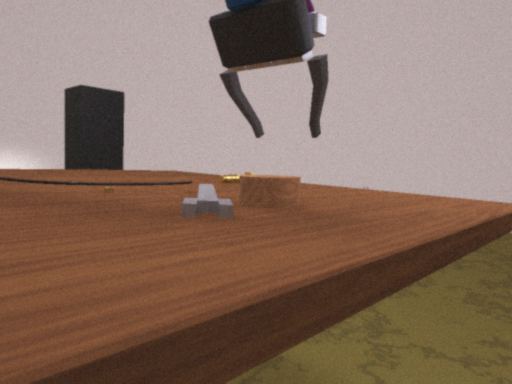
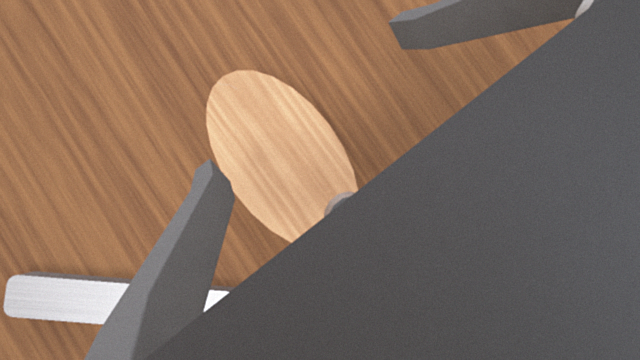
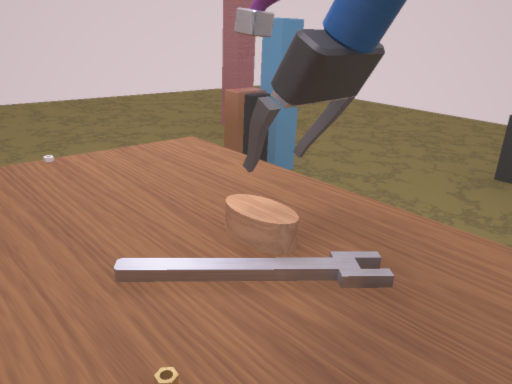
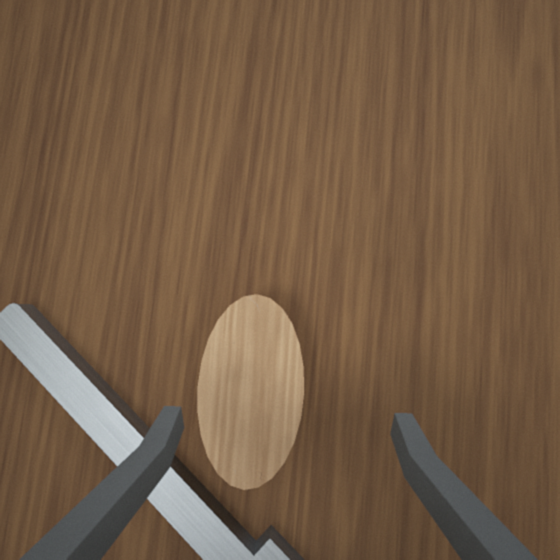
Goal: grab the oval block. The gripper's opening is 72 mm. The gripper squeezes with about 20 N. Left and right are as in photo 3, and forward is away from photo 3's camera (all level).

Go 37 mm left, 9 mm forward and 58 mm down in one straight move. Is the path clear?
Yes.
